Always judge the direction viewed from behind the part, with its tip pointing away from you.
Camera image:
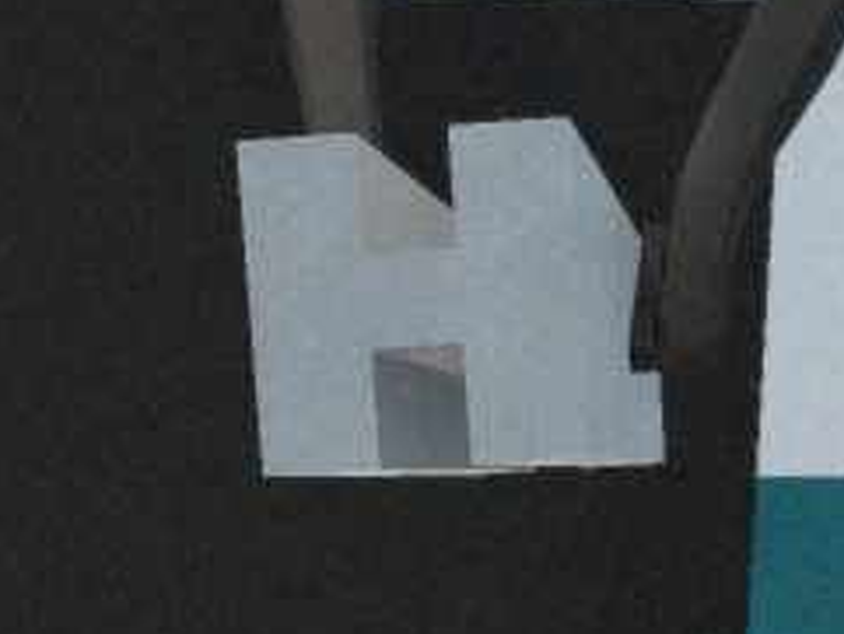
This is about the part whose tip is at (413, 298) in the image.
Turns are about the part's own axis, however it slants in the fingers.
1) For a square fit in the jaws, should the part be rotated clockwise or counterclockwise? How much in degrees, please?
Counterclockwise, 6.7°
